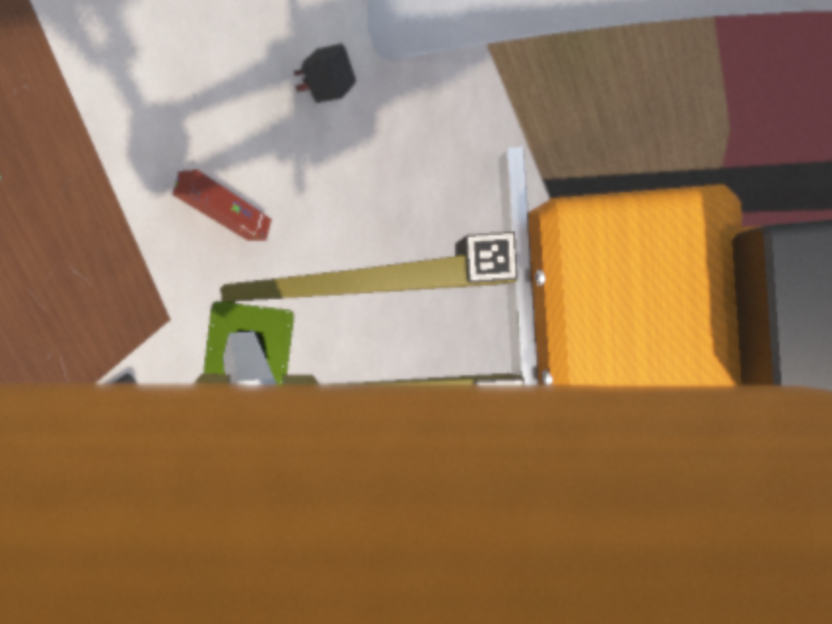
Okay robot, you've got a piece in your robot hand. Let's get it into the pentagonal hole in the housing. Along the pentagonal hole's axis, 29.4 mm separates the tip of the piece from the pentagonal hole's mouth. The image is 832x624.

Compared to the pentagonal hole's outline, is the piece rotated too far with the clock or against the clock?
against
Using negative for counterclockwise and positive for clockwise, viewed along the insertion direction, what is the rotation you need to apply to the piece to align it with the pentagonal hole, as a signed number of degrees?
+11.2°
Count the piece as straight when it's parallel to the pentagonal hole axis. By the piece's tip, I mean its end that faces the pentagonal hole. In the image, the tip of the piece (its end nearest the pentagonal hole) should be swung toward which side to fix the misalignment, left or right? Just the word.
right
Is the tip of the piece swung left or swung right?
It's swung left.
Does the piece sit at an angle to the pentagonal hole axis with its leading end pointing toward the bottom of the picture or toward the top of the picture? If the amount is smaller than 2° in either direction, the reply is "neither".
Up
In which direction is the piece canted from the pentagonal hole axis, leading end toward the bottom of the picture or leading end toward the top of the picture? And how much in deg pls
Up, 7.1°
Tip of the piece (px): (242, 349)
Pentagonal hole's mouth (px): (248, 348)
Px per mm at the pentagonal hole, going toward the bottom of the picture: 2.9
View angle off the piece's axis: 9.9°
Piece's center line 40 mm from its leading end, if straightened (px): (241, 356)
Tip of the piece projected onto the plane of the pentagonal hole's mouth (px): (243, 345)
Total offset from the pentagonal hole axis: 1.8 mm
